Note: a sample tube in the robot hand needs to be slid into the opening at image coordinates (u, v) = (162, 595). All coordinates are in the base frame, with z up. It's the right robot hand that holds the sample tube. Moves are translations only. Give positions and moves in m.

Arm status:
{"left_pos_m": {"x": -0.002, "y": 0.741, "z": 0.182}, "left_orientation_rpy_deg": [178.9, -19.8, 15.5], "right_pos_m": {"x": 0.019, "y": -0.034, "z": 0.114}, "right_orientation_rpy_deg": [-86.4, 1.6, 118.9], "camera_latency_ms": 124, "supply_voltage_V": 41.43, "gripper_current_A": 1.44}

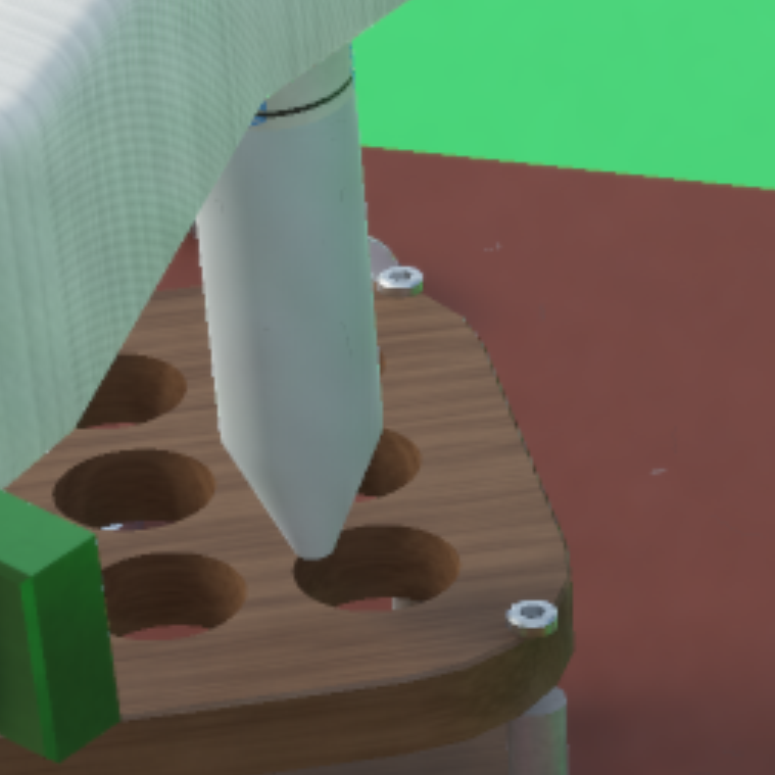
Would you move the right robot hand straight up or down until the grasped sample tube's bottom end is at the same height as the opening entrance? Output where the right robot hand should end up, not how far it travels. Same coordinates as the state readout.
{"x": 0.019, "y": -0.034, "z": 0.109}
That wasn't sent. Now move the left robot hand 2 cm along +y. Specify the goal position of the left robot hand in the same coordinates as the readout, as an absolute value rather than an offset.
{"x": -0.002, "y": 0.761, "z": 0.182}
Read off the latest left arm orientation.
[178.9, -19.8, 15.5]
